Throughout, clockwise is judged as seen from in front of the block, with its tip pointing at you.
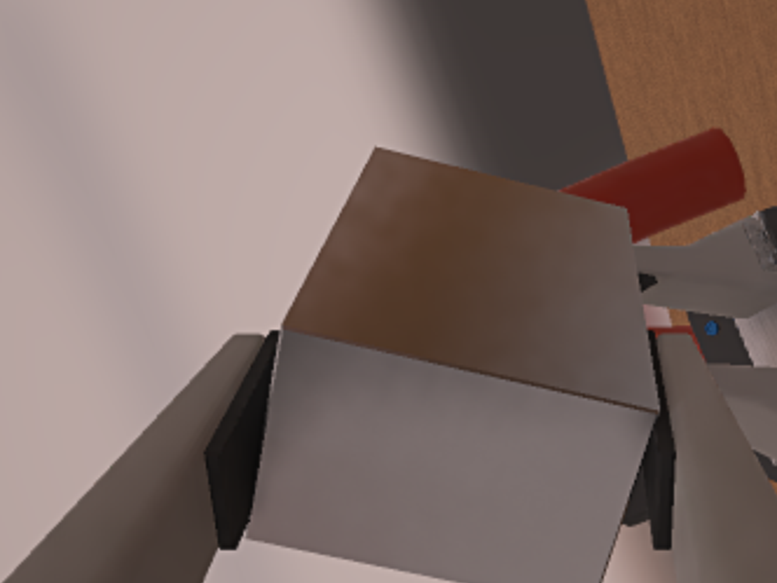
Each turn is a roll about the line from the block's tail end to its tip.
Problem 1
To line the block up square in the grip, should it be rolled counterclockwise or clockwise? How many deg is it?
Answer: Clockwise, 14°
